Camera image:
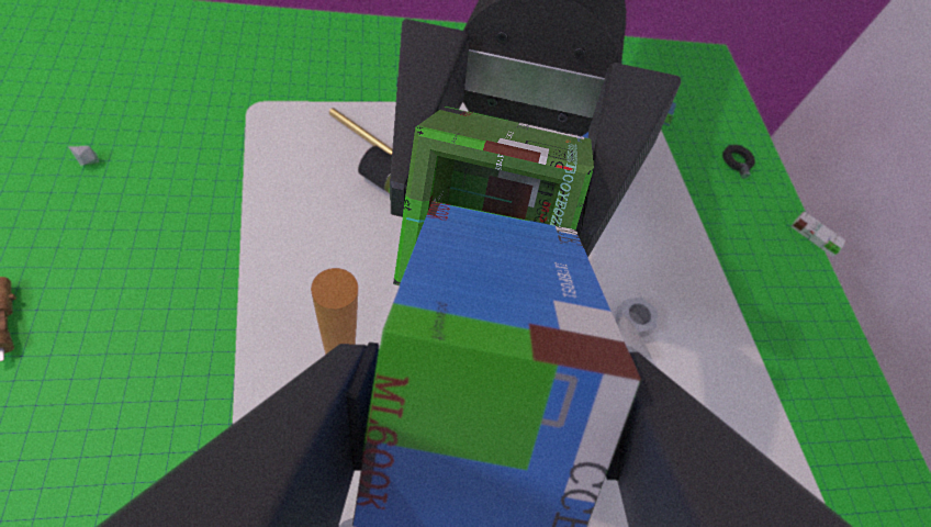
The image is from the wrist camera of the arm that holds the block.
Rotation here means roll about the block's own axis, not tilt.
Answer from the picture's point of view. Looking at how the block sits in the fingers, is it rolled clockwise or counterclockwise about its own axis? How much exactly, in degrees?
11 degrees clockwise

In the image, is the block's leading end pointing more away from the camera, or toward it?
away
